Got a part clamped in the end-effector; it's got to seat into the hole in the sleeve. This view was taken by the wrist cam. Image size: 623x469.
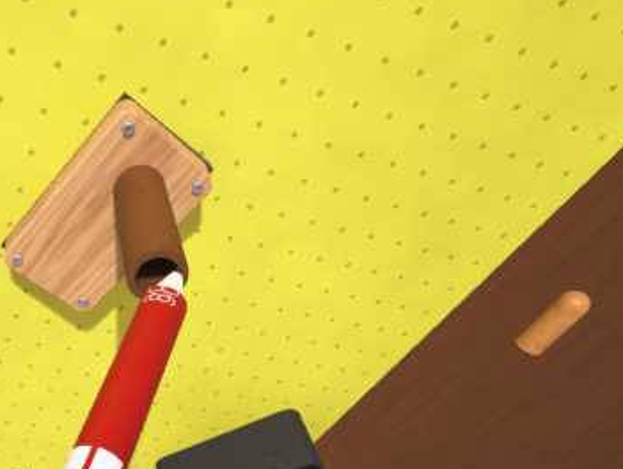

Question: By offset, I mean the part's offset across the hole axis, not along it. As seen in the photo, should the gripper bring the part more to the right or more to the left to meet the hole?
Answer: It should bring it more to the left.
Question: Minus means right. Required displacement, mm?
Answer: 6.8 mm
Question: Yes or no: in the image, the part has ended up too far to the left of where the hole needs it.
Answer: No
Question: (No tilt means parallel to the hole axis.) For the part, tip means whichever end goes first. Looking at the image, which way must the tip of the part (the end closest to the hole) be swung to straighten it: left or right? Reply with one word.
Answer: left
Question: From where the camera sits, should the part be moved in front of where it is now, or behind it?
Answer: behind
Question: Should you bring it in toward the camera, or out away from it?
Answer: Out away from it
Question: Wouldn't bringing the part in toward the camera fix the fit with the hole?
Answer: No
